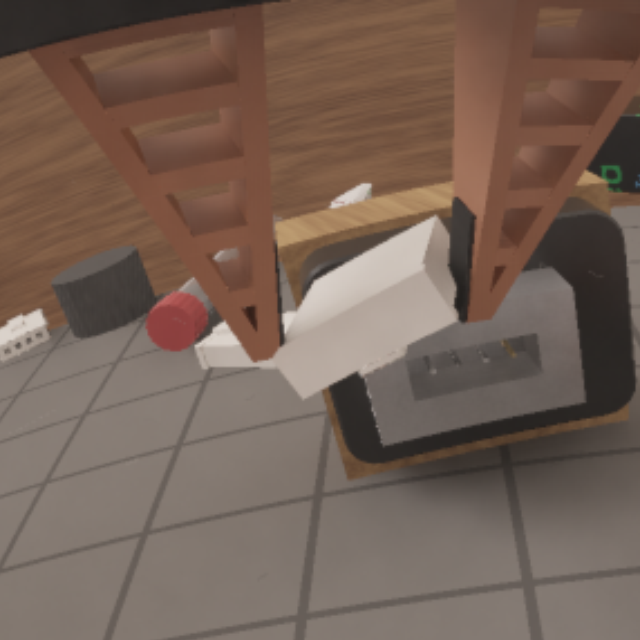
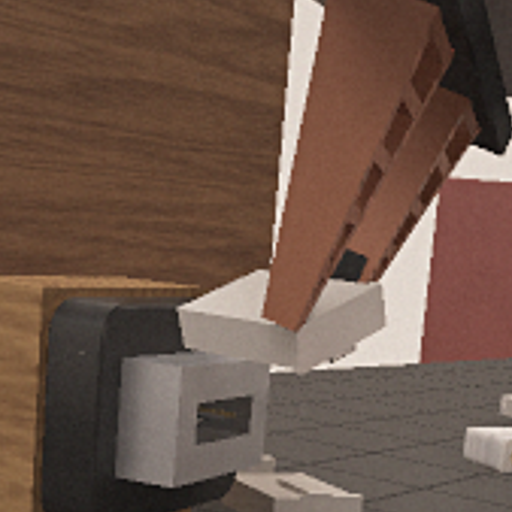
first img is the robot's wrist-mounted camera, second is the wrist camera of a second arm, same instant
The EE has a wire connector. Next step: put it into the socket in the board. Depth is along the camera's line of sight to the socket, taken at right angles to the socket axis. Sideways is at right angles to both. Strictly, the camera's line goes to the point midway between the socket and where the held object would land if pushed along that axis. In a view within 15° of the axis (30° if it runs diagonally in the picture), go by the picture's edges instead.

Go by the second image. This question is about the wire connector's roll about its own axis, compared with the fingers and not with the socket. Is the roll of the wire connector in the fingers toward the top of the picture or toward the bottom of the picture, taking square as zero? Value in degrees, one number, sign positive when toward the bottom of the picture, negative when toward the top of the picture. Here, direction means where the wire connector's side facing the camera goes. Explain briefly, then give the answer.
Across its leading end, its midline runs from (218, 288) to (224, 327)
Square in the fingers, that would run from (225, 287) to (217, 327)
So it's rolled about 29° toward the bottom of the picture
Final answer: 29

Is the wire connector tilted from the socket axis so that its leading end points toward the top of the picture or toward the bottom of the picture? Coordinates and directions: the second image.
Up

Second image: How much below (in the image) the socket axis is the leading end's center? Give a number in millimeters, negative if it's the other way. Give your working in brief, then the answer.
Leading end at (221, 307), socket at (224, 419)
Gap along the axis ≈ 2.8 mm
Pushed straight in, it lands at (206, 305)
Its miss has a component of 109.6 px toward the top of the picture
Scale that way ≈ 5.92 px/mm
Offset = 109.6 / 5.92 = 18.5 mm
Final answer: -18.5

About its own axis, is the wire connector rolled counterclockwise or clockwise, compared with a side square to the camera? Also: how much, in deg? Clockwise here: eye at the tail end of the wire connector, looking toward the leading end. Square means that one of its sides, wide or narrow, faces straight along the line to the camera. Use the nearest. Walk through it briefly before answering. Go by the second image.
Across its leading end, its midline runs from (218, 288) to (224, 327)
Square to the camera, that would run from (224, 287) to (218, 328)
So it's rolled about 25° counterclockwise
Final answer: Counterclockwise, 25°

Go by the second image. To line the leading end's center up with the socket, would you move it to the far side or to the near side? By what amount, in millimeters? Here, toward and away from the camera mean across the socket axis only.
Far side, 12.0 mm

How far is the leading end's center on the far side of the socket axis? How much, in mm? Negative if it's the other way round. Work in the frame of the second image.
-12.0

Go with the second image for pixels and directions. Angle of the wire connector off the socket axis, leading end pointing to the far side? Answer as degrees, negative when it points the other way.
15

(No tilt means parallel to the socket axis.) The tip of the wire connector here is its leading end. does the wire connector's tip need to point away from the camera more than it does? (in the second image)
no

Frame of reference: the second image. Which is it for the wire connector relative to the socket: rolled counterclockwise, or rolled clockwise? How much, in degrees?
Counterclockwise, 20°

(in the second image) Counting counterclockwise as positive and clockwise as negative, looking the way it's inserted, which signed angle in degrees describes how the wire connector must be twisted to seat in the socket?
-20°
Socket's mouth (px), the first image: (475, 366)
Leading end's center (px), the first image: (387, 266)
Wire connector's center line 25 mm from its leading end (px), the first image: (360, 334)
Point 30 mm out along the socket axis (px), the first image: (526, 457)
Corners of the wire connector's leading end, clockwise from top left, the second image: (176, 308), (257, 269), (263, 307), (183, 347)
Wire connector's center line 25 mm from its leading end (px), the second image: (340, 327)
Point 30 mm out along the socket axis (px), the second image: (383, 446)
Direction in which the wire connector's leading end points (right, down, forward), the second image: [-0.79, -0.22, 0.57]
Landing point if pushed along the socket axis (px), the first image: (384, 261)

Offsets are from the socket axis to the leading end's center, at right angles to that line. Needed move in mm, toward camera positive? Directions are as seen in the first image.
-21.7 mm
